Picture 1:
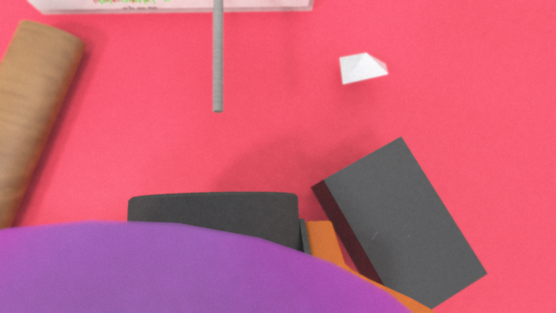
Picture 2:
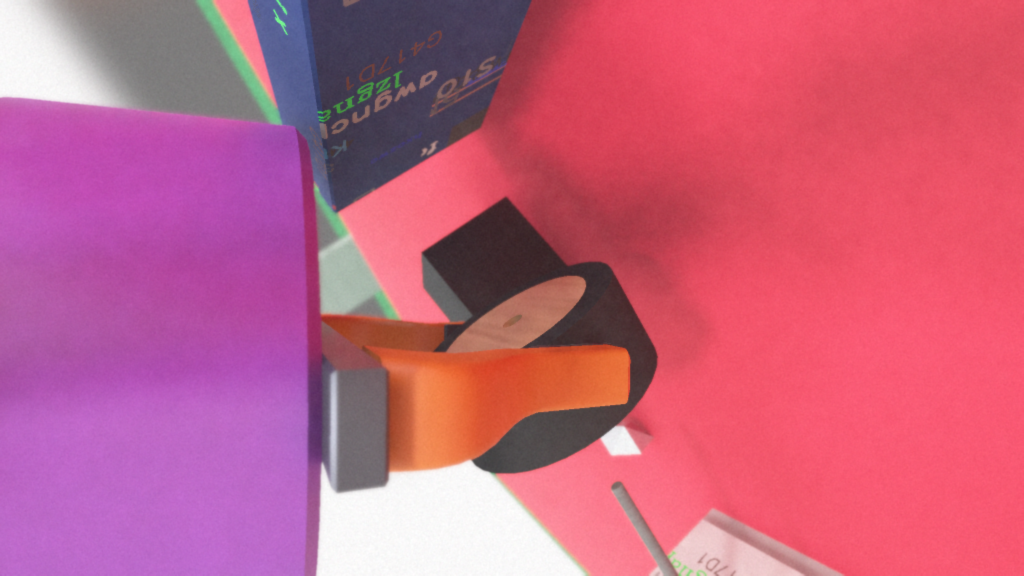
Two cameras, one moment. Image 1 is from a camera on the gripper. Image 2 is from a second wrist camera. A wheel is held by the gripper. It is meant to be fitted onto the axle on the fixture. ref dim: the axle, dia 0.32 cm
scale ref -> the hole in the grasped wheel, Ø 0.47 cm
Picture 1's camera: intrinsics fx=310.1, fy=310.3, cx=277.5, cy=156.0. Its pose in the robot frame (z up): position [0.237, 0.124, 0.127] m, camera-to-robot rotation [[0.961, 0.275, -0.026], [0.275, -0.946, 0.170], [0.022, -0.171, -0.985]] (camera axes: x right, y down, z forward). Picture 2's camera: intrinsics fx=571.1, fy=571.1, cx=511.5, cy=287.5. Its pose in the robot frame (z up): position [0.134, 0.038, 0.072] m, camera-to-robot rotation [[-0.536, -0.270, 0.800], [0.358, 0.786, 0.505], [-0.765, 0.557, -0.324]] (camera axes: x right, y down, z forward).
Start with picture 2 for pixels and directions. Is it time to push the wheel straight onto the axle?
Yes. It's lined up and straight, so push it straight on.
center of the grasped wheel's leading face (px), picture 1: (217, 196)
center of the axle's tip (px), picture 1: (218, 111)
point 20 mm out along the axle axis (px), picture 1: (217, 177)
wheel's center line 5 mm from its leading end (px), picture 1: (217, 214)
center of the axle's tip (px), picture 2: (615, 485)
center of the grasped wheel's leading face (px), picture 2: (560, 399)
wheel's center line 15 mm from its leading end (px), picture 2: (526, 343)
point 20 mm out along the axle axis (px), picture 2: (574, 417)
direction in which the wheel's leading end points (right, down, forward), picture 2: [0.50, 0.83, 0.24]
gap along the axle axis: 25 mm
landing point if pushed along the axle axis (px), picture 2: (614, 486)
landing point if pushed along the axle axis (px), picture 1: (217, 111)
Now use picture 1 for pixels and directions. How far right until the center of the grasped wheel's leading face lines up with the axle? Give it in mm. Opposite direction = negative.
0
